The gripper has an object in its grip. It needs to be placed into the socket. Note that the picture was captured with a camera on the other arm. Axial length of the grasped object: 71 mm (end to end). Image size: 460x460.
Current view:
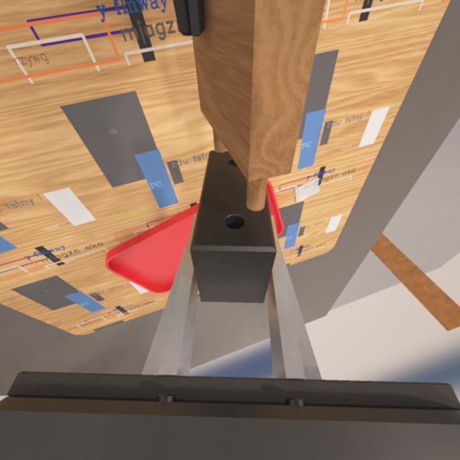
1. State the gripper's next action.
Twist the object 18.8° clockwise, as seen from its rear end. Then slide it straight in.

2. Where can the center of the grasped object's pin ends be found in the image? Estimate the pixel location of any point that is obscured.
[235, 174]

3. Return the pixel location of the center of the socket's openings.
[235, 186]

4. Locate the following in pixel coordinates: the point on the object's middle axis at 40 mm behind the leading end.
[233, 42]

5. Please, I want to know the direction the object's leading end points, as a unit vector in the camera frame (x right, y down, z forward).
[0.03, 0.69, 0.72]

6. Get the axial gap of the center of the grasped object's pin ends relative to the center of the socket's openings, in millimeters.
6.2 mm

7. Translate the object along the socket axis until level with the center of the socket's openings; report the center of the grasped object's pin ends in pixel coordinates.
[235, 186]

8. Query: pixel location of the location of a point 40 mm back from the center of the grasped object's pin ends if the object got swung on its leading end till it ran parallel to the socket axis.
[237, 42]
